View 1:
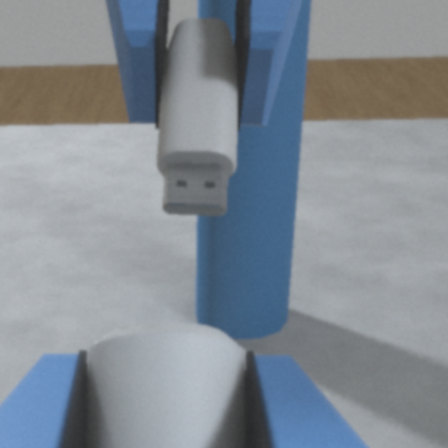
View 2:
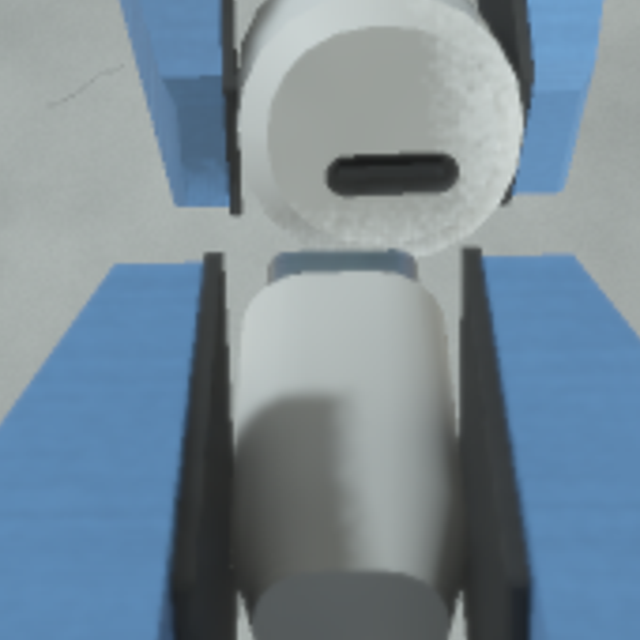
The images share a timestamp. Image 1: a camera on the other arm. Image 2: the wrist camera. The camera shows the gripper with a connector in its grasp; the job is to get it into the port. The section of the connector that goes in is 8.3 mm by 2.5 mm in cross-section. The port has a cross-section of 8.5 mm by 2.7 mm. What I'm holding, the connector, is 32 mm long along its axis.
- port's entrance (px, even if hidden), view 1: [161, 346]
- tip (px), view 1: [194, 210]
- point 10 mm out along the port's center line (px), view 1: [161, 271]
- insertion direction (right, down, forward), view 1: [-0.03, 0.95, -0.32]
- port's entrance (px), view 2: [392, 174]
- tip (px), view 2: [342, 268]
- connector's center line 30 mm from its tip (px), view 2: [349, 596]
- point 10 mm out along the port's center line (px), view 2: [405, 219]
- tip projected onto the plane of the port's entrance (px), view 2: [326, 179]
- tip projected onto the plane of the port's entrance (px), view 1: [195, 347]
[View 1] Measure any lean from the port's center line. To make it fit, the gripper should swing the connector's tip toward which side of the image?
Right
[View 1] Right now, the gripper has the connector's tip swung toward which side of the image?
Left
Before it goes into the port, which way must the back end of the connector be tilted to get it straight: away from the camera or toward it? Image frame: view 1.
The back end must be tilted 10° toward the camera.
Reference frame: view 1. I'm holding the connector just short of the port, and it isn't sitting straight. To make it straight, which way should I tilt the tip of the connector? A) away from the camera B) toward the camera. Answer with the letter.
A
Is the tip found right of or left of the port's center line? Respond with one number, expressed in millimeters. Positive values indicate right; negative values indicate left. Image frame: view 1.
4.2
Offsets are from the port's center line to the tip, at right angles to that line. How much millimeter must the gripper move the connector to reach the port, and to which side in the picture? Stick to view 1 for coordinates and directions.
4.2 mm to the left
